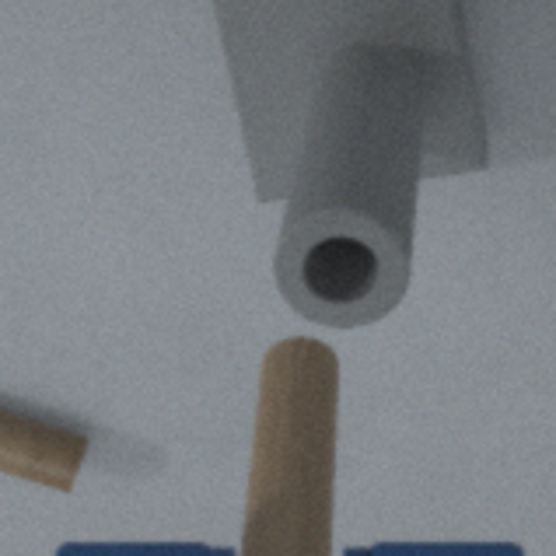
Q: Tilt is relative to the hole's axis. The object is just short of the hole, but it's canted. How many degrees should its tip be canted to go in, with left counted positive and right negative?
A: -4°
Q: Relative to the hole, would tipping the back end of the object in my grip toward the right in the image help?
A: No
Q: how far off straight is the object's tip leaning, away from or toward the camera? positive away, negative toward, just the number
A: -4°
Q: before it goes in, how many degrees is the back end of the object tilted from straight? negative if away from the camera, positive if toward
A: -4°
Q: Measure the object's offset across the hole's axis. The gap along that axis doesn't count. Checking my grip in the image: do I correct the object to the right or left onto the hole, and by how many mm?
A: Right, 2 mm
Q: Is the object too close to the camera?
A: Yes.
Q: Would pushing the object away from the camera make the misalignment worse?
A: No
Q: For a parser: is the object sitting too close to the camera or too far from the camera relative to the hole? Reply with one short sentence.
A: It is too close to the camera.
